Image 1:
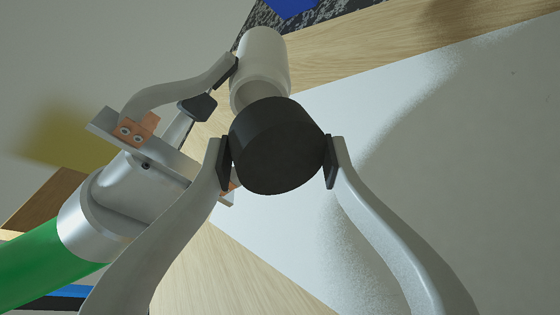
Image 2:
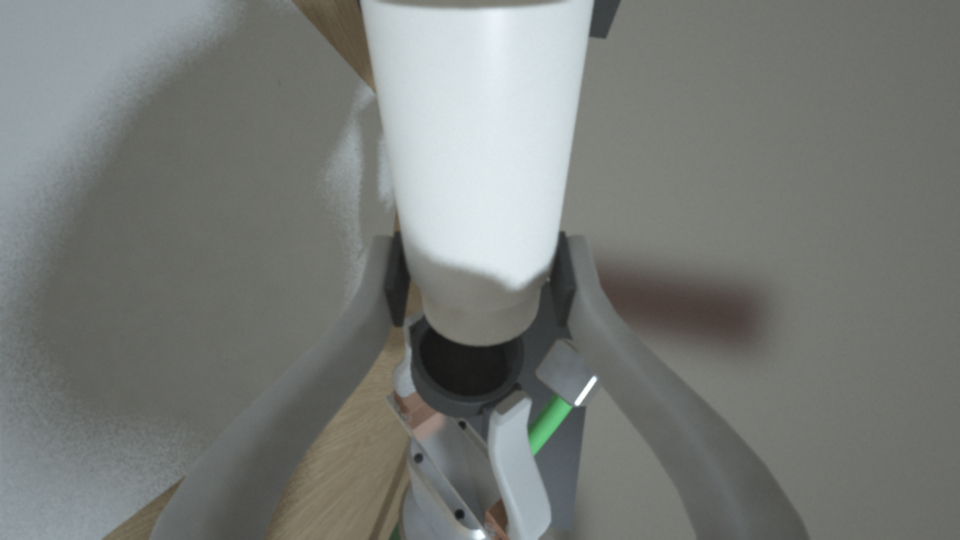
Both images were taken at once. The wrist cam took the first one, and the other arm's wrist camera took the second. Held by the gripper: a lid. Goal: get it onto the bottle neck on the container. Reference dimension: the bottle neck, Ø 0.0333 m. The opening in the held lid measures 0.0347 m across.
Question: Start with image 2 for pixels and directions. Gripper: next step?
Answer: Tilt the lid's tail end 10° right and 15° toward the camera, pivoting on its leading end. Move the lid 4 mm right and 5 mm toward the camera. Then push it straight on.
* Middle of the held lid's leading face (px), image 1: [270, 135]
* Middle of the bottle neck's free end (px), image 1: [259, 103]
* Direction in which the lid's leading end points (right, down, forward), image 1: [-0.33, -0.64, 0.69]
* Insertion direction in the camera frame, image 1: [-0.02, -0.69, 0.72]
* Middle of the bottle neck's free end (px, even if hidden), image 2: [480, 300]
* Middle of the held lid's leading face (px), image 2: [469, 346]
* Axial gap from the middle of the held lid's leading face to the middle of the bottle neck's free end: 28 mm
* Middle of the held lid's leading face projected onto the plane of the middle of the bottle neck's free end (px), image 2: [466, 288]
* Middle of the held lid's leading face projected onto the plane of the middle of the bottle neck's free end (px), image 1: [270, 103]

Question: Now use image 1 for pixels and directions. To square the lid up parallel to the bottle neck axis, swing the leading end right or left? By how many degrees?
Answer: 18° right

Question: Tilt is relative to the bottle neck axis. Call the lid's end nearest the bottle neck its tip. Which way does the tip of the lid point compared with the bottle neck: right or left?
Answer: Left

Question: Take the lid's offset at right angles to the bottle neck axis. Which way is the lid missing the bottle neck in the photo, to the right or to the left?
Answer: It's missing it to the right.

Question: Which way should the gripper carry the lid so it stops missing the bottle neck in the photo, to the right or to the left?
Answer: It should carry it to the left.
